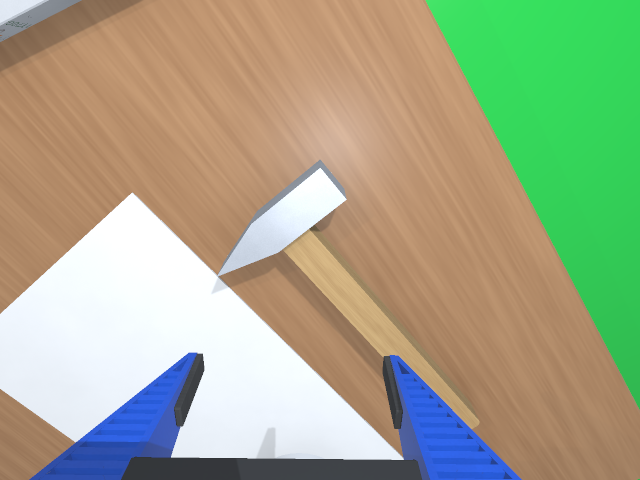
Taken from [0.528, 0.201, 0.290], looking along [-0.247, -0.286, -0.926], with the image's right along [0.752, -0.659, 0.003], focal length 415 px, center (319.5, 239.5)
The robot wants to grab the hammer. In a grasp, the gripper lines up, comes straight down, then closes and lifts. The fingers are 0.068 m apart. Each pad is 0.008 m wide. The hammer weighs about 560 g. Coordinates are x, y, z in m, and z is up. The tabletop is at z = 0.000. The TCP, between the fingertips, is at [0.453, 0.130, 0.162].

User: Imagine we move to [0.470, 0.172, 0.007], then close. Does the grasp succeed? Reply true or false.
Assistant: false

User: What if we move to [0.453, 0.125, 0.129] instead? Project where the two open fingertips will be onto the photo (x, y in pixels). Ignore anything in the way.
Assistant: [231, 322] and [380, 324]
